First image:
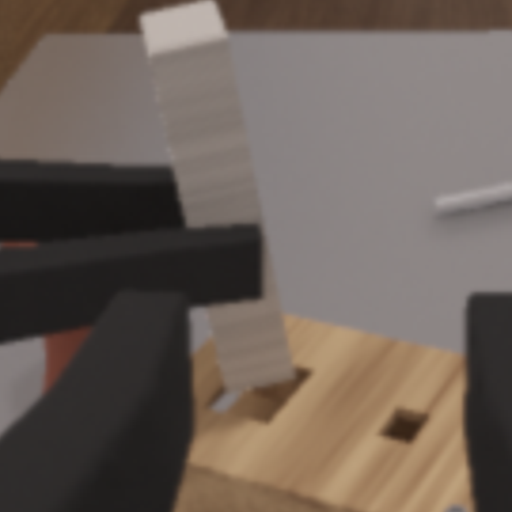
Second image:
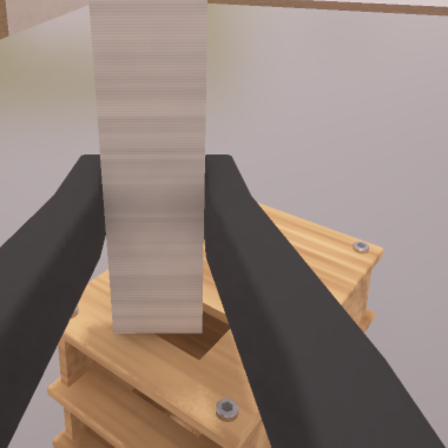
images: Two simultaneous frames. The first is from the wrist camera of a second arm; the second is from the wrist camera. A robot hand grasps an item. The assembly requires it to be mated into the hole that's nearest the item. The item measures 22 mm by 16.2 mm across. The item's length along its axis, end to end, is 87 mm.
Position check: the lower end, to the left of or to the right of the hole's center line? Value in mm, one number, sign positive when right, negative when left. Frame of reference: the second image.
-6.4
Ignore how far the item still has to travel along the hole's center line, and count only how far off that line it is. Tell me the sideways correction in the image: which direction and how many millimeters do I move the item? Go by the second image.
Right, 6.4 mm
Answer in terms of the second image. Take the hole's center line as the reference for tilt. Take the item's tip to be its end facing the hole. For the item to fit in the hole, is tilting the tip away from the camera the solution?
No
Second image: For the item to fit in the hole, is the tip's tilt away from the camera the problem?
Yes
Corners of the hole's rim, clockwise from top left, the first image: (251, 354), (315, 370), (268, 424), (202, 406)
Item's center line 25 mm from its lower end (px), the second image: (156, 233)
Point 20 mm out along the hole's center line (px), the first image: (252, 316)
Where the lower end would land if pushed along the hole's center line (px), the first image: (255, 373)
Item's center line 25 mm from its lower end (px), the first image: (234, 273)
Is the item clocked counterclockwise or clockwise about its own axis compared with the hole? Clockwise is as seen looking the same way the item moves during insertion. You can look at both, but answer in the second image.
Counterclockwise
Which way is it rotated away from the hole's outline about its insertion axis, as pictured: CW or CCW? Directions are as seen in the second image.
CCW
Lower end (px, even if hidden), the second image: (158, 310)
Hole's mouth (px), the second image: (183, 319)
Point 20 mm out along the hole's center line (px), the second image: (183, 255)
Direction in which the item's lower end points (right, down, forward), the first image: [0.13, 0.88, 0.45]
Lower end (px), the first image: (254, 362)
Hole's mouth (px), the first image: (259, 388)
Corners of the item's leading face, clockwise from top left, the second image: (122, 290), (196, 289), (198, 332), (117, 333)
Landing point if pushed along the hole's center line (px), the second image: (158, 319)
